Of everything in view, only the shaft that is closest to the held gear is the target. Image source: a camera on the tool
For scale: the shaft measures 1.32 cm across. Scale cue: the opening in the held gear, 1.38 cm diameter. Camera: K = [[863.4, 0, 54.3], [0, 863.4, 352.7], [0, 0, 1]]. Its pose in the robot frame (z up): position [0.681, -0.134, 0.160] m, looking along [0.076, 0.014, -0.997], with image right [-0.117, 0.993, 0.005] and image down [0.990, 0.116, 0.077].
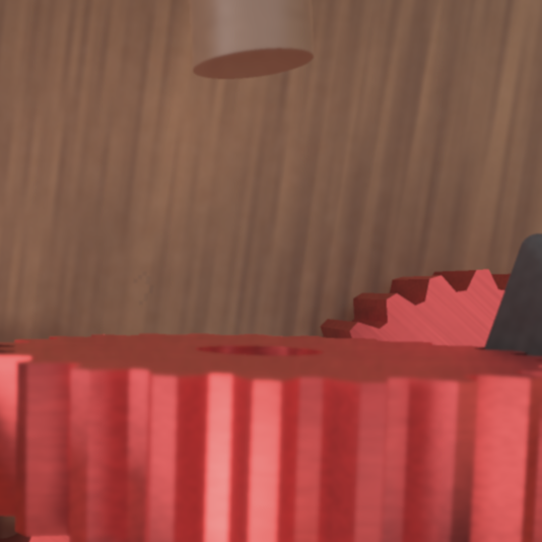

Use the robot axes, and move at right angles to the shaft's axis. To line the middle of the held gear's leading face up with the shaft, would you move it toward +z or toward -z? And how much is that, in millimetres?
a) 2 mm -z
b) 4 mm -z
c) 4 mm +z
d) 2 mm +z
b

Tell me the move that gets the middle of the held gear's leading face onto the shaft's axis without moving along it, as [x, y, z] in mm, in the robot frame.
[-0.3, 1.8, -4.5]

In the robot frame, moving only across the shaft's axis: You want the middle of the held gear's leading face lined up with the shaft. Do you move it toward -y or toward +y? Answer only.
+y

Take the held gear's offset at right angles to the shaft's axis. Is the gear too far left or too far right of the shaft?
left

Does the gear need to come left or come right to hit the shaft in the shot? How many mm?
Right, 1 mm

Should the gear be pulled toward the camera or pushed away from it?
pushed

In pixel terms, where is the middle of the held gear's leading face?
[258, 350]

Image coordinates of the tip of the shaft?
[252, 64]

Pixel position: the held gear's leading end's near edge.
[258, 376]

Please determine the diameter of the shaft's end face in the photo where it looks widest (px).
121

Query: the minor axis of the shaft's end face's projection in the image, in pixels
27

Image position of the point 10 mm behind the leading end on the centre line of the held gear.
[255, 440]

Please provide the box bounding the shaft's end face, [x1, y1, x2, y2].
[193, 47, 313, 78]

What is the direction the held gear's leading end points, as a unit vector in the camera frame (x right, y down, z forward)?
[0.01, -1.00, -0.08]

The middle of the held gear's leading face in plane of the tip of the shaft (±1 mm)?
No

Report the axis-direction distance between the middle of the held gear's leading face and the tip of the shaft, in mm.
32

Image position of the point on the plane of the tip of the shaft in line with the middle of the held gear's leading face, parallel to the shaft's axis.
[245, 54]

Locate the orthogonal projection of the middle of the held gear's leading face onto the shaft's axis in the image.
[264, 346]
